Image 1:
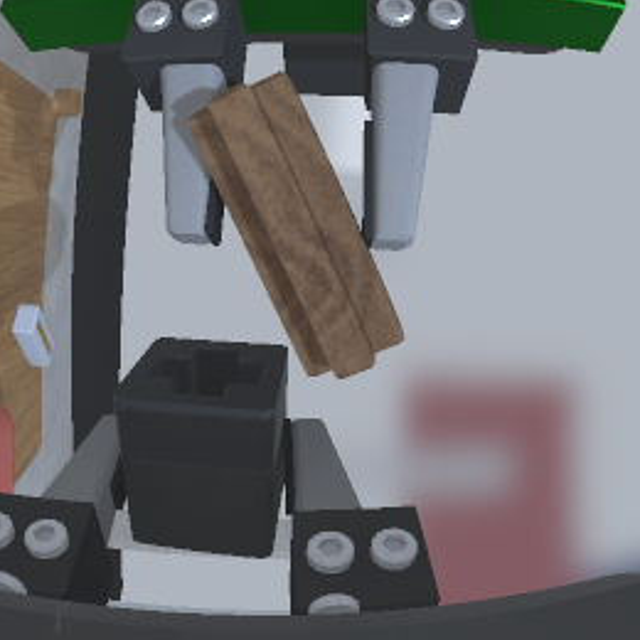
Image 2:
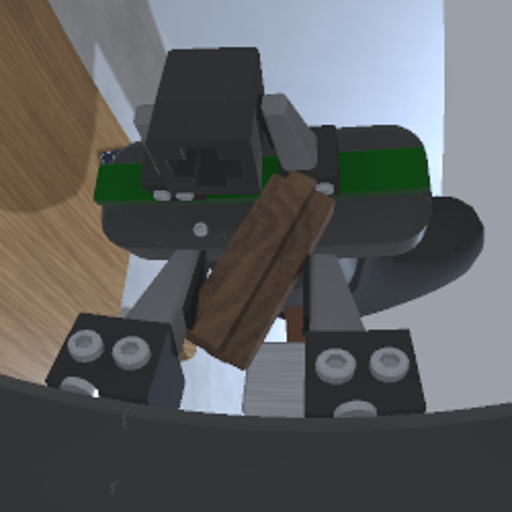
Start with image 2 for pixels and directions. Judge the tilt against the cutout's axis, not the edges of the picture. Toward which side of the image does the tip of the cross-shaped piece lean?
Right
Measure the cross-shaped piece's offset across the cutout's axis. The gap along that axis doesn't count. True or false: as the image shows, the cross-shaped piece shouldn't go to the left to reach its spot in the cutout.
False
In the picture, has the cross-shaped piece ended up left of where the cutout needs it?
No
